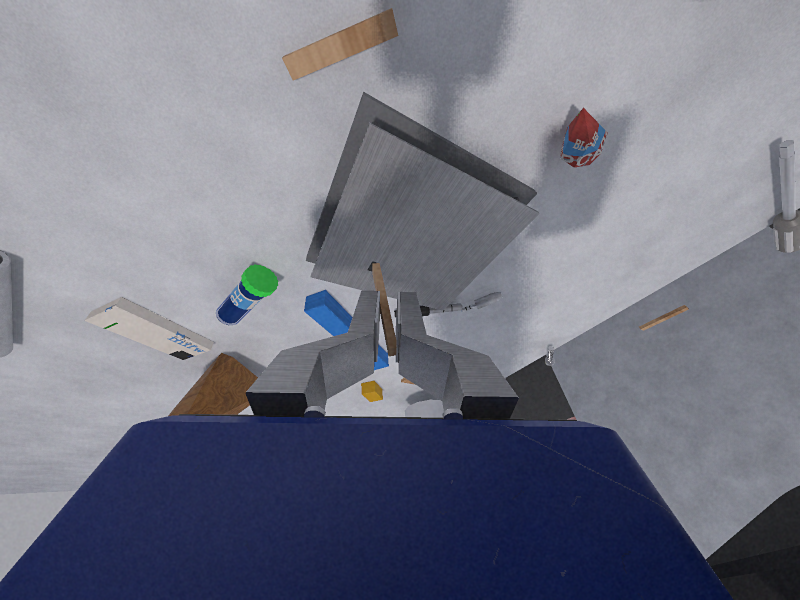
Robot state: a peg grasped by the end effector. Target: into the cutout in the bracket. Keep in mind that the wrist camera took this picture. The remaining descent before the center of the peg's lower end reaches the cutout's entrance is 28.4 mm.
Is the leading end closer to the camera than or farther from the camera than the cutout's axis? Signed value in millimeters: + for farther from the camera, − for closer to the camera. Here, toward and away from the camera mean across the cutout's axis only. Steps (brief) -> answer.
Leading end at (375, 268), cutout at (372, 266)
Gap along the axis ≈ 28.4 mm
Pushed straight in, it lands at (373, 232)
Its miss has a component of 34.0 px closer to the camera
Scale that way ≈ 1.29 px/mm
Offset = 34.0 / 1.29 = 26.4 mm
Answer: -26.4
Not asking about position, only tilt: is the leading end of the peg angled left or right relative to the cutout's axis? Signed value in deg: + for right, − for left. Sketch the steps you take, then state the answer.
Leading end at (375, 268)
30 mm back along its center line: (386, 319)
If it were straight, that would be at (379, 318)
The difference has a component of 7.3 px right
At about 2.33 px/mm, that's 7.3 / 2.33 = 3.1 mm
Its back end leans asin(3.1 / 30) = 6° that way, so its leading end points left
Answer: -6
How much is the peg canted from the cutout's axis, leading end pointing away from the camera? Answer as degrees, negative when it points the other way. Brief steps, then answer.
If it were straight, the peg would be seen about 45° from end-on
It's seen about 48° from end-on
Its back end leans 48 - 45 = 3° farther from the camera, so its leading end points closer to the camera
Answer: -3
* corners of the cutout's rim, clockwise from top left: (372, 261), (379, 263), (373, 272), (367, 270)
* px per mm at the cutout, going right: 1.6
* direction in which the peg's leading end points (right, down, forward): [-0.20, -0.81, 0.56]
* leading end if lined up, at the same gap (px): (374, 301)
